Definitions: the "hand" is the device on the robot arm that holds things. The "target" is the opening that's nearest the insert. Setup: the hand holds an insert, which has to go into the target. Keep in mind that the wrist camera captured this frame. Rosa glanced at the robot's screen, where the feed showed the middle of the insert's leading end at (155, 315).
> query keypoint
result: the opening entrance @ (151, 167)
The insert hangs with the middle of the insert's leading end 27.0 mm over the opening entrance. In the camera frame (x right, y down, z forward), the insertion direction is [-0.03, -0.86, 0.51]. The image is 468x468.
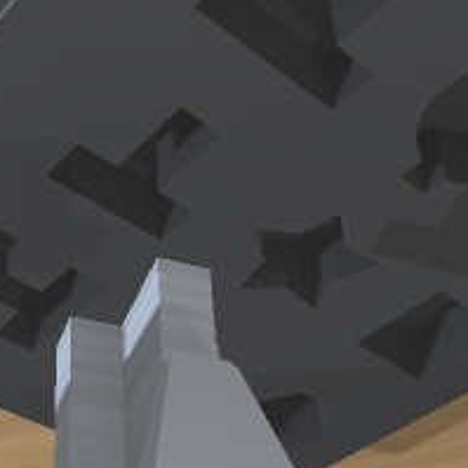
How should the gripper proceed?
Roll the insert 20.0° clockwise, as seen from its back end. Then guide it straight in.
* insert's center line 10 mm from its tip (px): (157, 377)
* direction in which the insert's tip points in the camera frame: [-0.04, -0.85, 0.52]
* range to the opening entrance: 15.6 cm
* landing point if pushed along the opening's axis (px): (151, 167)
